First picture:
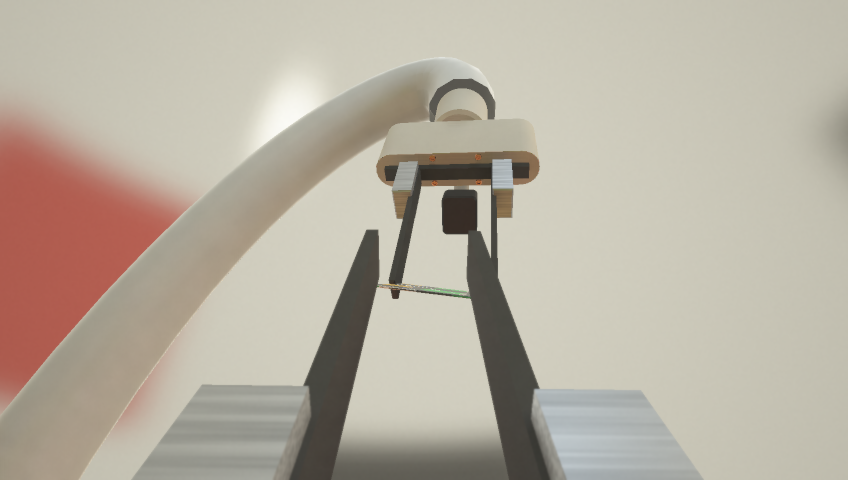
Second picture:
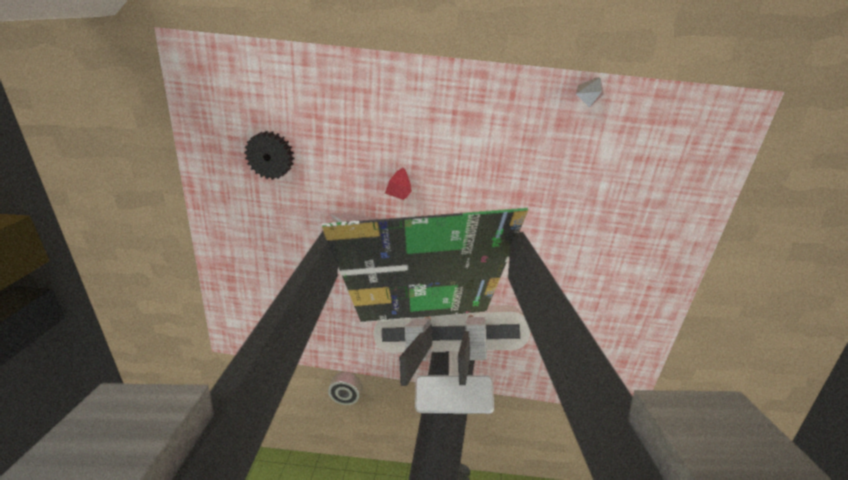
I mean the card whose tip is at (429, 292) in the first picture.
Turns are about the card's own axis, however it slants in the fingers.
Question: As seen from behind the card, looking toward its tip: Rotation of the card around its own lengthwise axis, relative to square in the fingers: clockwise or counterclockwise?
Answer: counterclockwise
